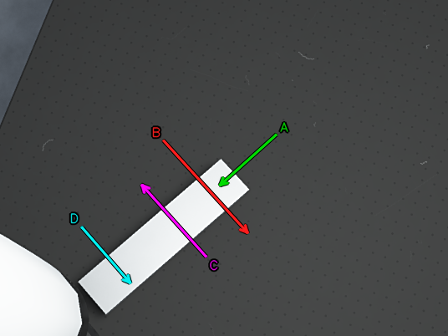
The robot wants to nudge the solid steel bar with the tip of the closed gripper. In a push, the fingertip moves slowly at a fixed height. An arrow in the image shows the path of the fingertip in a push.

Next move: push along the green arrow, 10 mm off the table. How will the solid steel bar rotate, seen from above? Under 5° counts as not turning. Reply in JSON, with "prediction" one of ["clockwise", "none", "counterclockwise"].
{"prediction": "none"}
